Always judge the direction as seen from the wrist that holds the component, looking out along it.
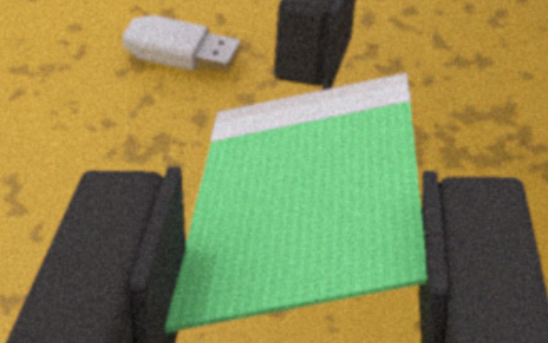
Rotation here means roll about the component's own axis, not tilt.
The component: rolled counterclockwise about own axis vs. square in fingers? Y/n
Yes
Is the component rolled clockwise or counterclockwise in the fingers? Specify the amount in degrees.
Counterclockwise, 13 degrees
